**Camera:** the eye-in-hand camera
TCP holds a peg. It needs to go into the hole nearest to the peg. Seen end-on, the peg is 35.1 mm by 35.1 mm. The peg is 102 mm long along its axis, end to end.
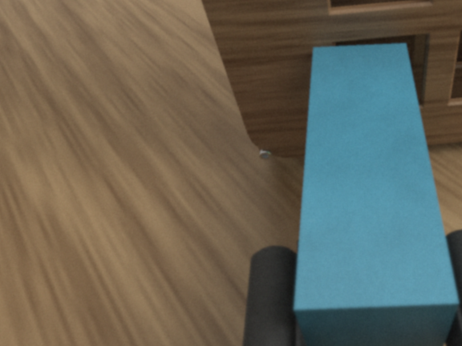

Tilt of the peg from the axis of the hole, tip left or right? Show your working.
Tip at (360,83)
50 mm back along its center line: (366,175)
If it were straight, that would be at (374,176)
The difference has a component of 7.9 px left
At about 3.04 px/mm, that's 7.9 / 3.04 = 2.6 mm
Its tail end leans asin(2.6 / 50) = 3° that way, so its tip points right
Final answer: right
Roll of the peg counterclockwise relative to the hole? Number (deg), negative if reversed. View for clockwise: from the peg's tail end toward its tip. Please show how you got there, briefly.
Across its tip, its midline runs from (317,85) to (403,81)
Matched to the hole, that would run from (317,85) to (403,80)
So it's rolled about 1° clockwise
Final answer: -1
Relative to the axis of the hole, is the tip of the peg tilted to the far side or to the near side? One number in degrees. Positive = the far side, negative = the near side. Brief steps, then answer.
Tip at (360,83)
50 mm back along its center line: (366,175)
If it were straight, that would be at (374,176)
The difference has a component of 1.8 px to the near side
At about 1.95 px/mm, that's 1.8 / 1.95 = 0.9 mm
Its tail end leans asin(0.9 / 50) = 1° that way, so its tip points to the far side
Final answer: 1
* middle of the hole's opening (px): (381,77)
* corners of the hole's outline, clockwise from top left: (334,43), (427,35), (421,106), (341,114)
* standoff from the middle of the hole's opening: 1.3 mm
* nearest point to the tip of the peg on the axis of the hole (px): (381,79)
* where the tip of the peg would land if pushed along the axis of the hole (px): (360,81)
